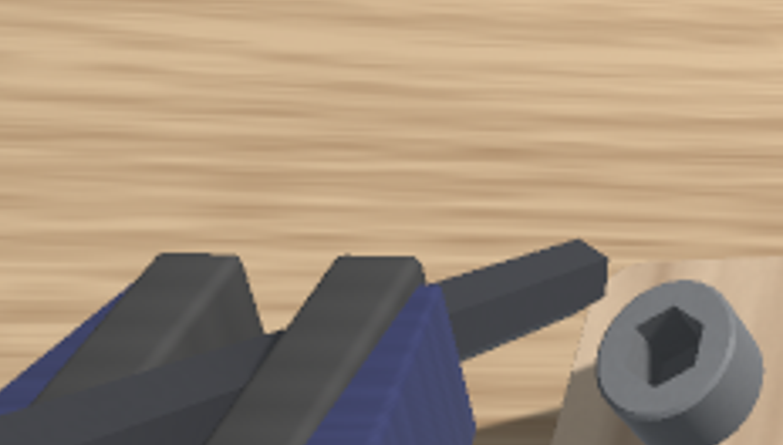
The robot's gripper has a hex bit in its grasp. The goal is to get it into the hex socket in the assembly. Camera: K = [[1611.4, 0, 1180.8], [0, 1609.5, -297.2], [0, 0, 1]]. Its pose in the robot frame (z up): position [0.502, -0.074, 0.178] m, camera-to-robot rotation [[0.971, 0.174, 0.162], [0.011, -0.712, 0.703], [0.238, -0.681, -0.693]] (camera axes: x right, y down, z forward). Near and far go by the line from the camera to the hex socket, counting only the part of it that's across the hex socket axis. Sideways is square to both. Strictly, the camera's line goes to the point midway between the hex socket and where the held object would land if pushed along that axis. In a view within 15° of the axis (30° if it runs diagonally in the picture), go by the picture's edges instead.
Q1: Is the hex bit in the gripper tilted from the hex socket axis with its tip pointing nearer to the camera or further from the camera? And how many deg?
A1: 27° further

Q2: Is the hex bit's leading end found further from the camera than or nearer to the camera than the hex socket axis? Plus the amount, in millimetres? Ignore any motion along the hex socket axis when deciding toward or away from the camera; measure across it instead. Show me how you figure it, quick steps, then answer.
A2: Tip at (577,276), hex socket at (664,346)
Gap along the axis ≈ 4.9 mm
Pushed straight in, it lands at (598,301)
Its miss has a component of 77.5 px further from the camera
Scale that way ≈ 9.63 px/mm
Offset = 77.5 / 9.63 = 8.0 mm
Final answer: 8.0 mm further

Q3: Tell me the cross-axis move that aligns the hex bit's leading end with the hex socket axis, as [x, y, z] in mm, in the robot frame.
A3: [6.7, -4.2, 2.4]

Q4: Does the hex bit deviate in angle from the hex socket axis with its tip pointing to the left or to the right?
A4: right

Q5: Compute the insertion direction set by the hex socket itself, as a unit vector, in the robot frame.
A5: [0.34, 0.00, -0.94]

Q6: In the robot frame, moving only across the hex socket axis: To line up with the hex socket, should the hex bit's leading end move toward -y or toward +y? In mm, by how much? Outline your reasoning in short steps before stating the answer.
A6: Move to the right ≈ 1.8 mm, along [0.65, 0.73, 0.23]
Move further from the camera ≈ -8.0 mm, along [-0.68, 0.69, -0.25]
y: 1.8 × 0.73 + -8.0 × 0.69 = -4.2 mm
Final answer: 4.2 mm -y

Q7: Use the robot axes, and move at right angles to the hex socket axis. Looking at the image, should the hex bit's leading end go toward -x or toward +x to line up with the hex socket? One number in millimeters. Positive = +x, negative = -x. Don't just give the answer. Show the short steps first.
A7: Move to the right ≈ 1.8 mm, along [0.65, 0.73, 0.23]
Move further from the camera ≈ -8.0 mm, along [-0.68, 0.69, -0.25]
x: 1.8 × 0.65 + -8.0 × -0.68 = 6.6 mm
Final answer: 6.6

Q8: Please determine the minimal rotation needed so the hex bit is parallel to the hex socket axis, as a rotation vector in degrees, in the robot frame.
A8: [-31, -4, -11]

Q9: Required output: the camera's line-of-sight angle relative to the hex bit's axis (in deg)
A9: 22

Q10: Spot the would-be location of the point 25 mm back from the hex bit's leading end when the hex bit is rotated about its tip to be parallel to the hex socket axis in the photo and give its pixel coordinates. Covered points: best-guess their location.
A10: (453,126)
